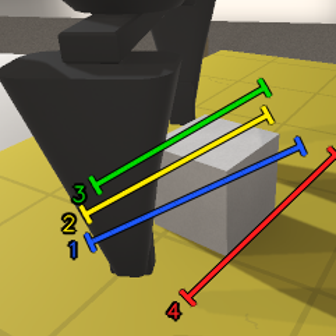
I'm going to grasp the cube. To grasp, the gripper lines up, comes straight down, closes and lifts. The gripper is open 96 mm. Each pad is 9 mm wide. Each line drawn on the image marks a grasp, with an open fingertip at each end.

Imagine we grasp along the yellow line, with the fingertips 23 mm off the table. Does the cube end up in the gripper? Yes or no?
Yes
